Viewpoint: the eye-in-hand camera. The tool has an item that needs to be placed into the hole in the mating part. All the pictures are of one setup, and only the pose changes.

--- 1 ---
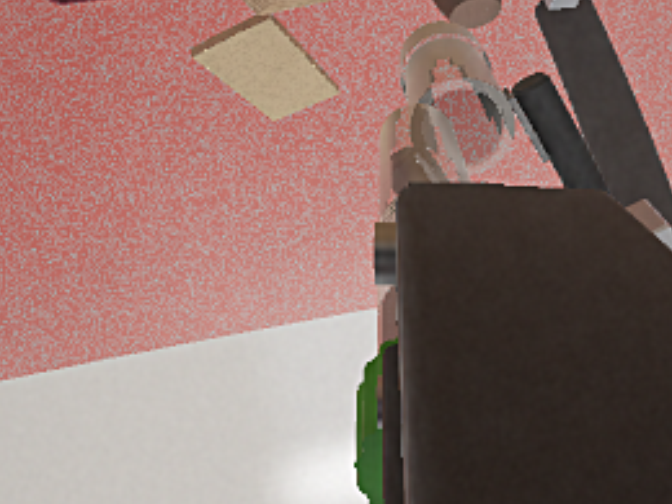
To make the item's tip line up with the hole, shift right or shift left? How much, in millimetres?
12 mm right
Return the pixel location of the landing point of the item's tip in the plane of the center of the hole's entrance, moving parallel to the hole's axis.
[416, 130]

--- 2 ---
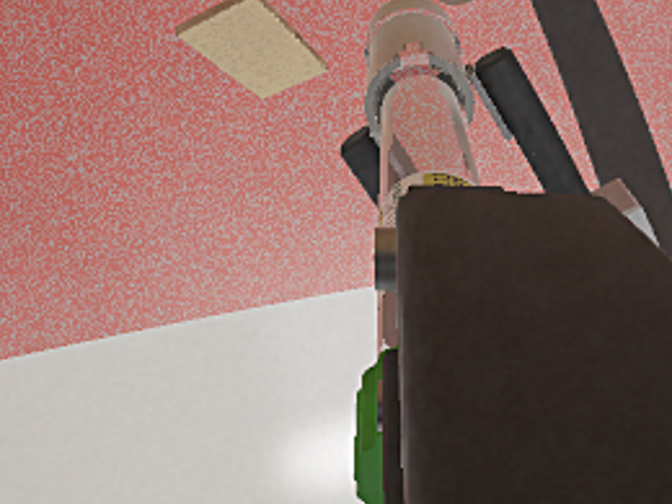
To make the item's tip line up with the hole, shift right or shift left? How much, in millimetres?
0 mm
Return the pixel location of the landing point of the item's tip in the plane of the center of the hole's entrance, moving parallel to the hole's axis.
[419, 106]

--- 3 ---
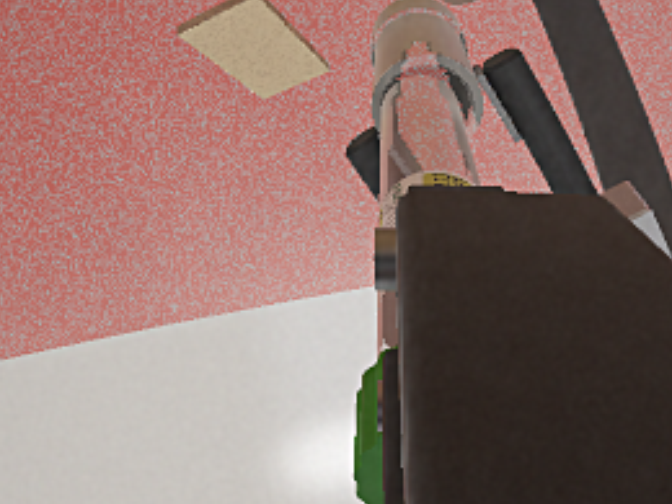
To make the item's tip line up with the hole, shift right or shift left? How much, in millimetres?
2 mm right
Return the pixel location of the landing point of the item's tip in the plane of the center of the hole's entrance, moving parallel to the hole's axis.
[420, 109]

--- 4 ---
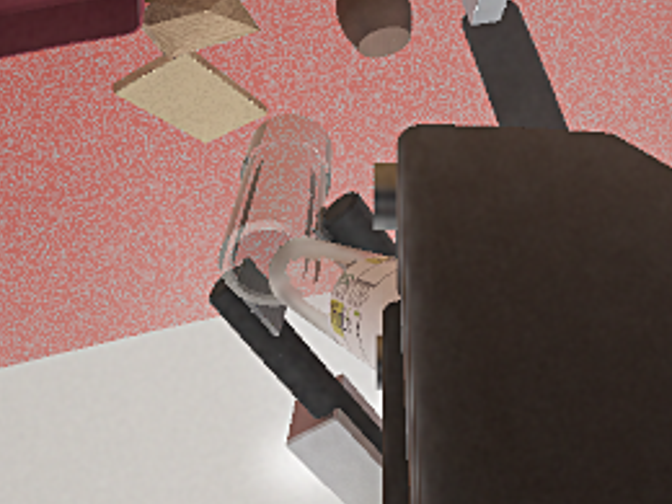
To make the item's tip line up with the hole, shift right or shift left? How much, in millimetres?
9 mm left
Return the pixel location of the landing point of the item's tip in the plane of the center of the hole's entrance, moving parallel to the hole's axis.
[304, 261]

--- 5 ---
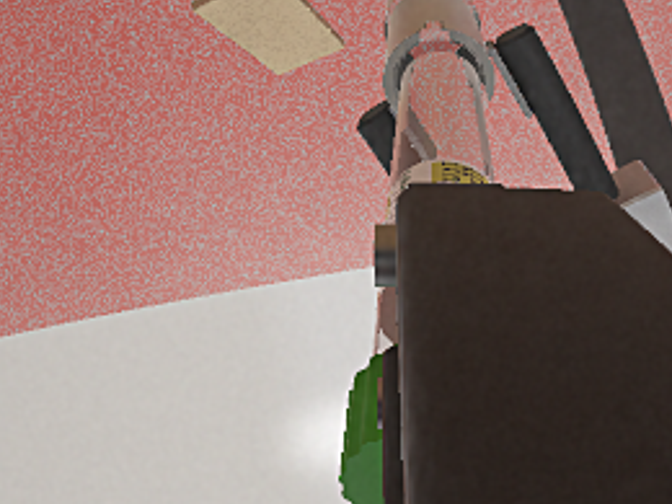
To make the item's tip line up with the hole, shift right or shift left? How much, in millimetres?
0 mm
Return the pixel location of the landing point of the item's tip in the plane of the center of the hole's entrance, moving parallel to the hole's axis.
[439, 82]

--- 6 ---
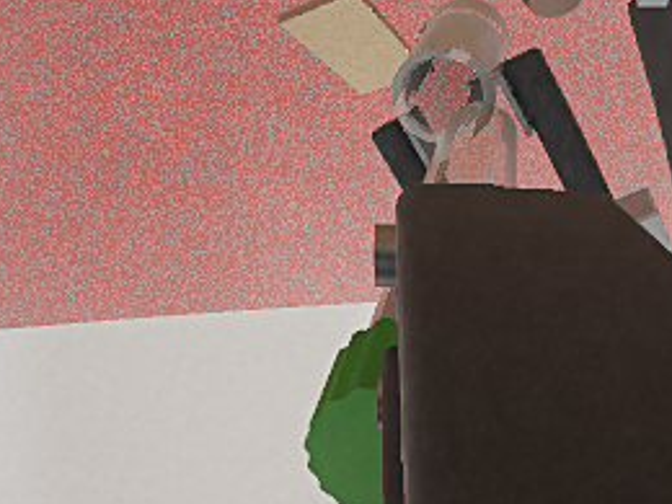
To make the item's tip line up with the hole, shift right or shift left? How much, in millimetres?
12 mm left
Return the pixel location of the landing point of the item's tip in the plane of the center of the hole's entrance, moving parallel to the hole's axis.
[483, 122]

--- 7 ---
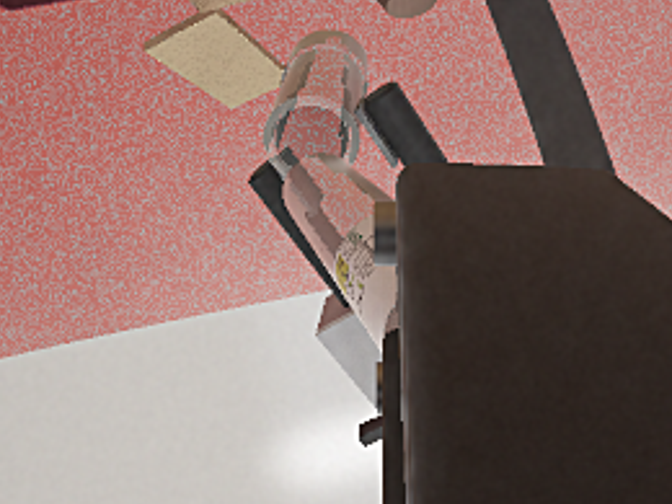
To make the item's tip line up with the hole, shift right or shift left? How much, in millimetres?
5 mm left
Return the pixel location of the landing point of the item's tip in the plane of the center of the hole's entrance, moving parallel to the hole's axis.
[325, 150]
